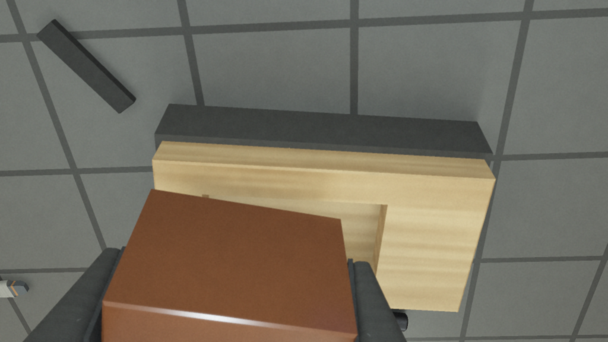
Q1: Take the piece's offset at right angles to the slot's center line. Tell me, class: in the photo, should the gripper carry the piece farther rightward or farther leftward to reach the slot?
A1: It should carry it farther rightward.

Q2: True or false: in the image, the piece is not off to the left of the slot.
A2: False

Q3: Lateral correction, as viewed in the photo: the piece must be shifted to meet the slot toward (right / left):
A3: Right

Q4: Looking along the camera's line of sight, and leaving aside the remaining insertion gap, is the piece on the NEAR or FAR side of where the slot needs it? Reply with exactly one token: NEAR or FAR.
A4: NEAR

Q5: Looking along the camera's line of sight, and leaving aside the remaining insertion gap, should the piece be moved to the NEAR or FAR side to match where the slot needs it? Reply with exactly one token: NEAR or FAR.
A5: FAR

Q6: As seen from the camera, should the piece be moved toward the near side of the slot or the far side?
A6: far

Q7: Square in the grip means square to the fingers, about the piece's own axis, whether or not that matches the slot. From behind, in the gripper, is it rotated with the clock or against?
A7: with

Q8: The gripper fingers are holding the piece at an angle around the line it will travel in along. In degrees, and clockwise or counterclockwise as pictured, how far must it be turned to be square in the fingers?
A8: 9 degrees, counterclockwise

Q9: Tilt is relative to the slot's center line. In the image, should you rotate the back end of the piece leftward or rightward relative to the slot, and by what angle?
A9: Leftward, 2°

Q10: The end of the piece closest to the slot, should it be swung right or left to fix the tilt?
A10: It should be swung right.

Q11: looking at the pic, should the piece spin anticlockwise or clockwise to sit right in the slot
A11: anticlockwise
